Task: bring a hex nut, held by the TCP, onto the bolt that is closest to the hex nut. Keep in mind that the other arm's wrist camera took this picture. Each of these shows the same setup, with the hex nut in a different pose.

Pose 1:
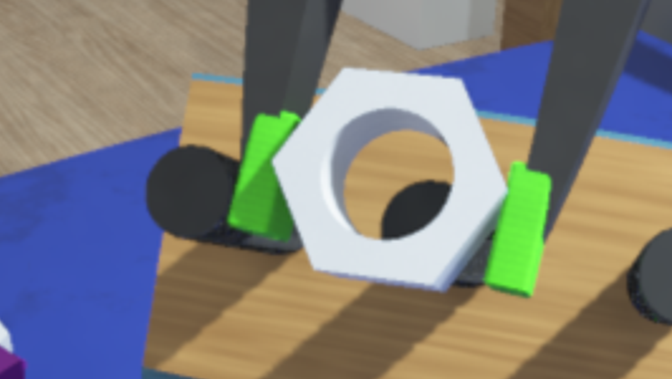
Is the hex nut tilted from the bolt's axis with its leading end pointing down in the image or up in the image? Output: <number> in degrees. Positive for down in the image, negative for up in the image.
3
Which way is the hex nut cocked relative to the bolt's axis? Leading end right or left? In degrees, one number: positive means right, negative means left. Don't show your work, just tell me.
-1
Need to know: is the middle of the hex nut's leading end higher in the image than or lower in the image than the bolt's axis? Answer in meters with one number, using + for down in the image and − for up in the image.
-0.0047
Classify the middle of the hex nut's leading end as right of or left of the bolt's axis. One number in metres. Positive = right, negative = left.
-0.0003
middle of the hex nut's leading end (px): [404, 190]
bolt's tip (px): [428, 229]
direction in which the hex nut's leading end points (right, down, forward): [0.17, 0.02, 0.98]
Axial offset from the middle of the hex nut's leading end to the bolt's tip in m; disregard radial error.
Unclear when looking along the axis: roughly 0.0080 to 0.0300 m. A look from the side would settle it.

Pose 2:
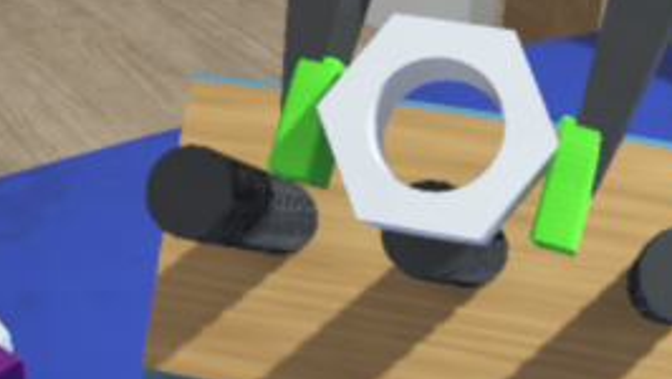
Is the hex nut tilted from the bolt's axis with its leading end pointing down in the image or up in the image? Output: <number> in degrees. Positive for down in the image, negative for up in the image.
0
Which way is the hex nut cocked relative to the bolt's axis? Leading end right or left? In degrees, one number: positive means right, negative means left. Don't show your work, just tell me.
-3
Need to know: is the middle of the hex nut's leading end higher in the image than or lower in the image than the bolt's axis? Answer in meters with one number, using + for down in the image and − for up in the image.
-0.0124
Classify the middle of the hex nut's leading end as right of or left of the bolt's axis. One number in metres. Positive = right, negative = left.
0.0075
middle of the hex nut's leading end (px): [446, 141]
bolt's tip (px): [428, 229]
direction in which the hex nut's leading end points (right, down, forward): [0.15, -0.03, 0.99]
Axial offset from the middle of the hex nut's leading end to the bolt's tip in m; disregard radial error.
Unclear when looking along the axis: roughly 0.0120 to 0.0340 m. A look from the side would settle it.

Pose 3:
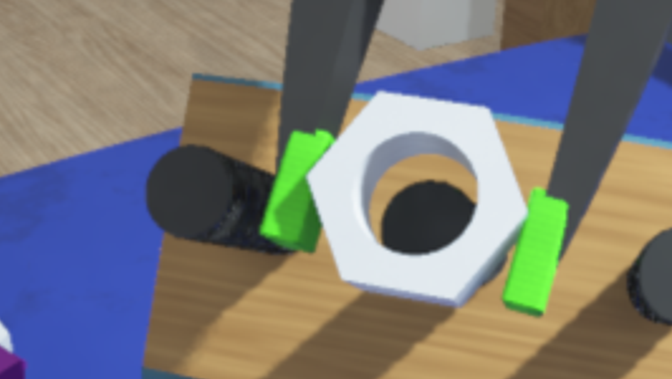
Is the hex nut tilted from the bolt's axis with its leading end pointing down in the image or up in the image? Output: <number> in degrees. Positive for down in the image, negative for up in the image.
5
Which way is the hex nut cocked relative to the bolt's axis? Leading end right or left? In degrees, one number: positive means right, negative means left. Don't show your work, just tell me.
-2
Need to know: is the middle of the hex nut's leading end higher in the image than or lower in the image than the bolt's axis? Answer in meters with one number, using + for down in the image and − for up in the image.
-0.0023
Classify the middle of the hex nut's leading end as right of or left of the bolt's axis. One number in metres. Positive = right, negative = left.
0.0018
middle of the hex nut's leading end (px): [427, 210]
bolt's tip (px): [428, 229]
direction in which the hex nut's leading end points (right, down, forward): [0.15, 0.05, 0.99]
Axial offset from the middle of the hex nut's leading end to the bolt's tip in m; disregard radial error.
Unclear when looking along the axis: roughly 0.0000 to 0.0180 m. A look from the side would settle it.

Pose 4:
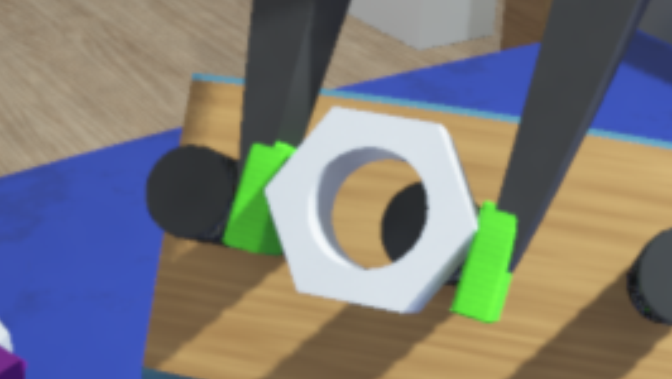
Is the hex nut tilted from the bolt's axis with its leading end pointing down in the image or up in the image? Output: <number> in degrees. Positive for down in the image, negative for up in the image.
0
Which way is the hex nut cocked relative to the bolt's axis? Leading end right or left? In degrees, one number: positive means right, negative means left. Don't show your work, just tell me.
1
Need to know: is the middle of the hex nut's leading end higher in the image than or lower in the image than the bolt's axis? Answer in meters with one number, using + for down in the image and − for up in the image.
-0.0019
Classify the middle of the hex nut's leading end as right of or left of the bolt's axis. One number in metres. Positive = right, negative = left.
-0.0061
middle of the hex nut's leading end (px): [387, 215]
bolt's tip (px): [428, 229]
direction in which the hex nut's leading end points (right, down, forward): [0.20, -0.04, 0.98]
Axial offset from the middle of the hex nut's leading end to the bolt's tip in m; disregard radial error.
Unclear when looking along the axis: roughly 0.0000 to 0.0150 m. A look from the side would settle it.

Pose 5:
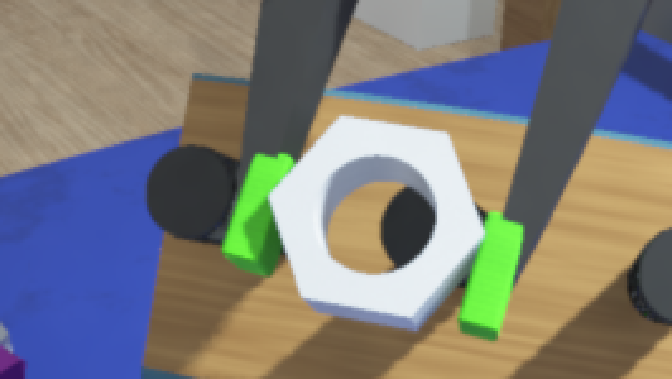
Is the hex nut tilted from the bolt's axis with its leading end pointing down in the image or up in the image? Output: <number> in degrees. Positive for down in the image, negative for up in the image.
9
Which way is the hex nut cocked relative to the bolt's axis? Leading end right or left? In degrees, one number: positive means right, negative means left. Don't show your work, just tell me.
-6
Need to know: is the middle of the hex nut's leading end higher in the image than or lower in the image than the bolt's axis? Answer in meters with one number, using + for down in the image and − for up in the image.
0.0020
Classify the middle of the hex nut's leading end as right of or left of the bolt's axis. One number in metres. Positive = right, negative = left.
-0.0065
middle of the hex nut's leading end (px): [384, 236]
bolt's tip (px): [428, 229]
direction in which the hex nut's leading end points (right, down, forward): [0.09, 0.12, 0.99]
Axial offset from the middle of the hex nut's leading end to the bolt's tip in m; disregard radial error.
Unclear when looking along the axis: roughly 0.0000 to 0.0160 m. A look from the side would settle it.
